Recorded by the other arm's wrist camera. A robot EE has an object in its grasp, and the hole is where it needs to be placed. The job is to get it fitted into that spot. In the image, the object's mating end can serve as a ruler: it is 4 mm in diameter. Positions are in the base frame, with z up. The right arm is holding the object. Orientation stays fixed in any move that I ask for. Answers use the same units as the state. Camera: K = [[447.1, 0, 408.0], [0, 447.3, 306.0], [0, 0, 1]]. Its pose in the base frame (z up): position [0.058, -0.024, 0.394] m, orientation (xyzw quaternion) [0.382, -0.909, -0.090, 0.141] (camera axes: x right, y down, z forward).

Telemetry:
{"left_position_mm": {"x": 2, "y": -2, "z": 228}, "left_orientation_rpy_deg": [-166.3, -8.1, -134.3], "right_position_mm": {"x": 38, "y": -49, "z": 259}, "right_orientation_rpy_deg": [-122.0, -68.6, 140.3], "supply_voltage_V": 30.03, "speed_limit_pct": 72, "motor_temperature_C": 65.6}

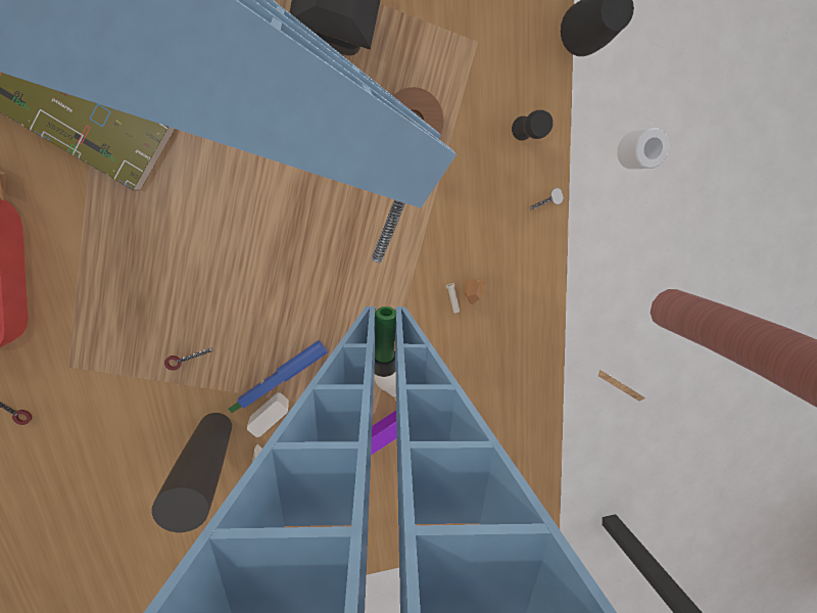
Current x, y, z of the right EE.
{"x": 38, "y": -49, "z": 259}
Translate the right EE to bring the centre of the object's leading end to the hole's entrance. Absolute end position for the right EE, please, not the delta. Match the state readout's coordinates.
{"x": 19, "y": -37, "z": 247}
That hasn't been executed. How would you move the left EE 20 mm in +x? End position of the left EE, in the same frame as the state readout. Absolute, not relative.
{"x": 22, "y": -2, "z": 228}
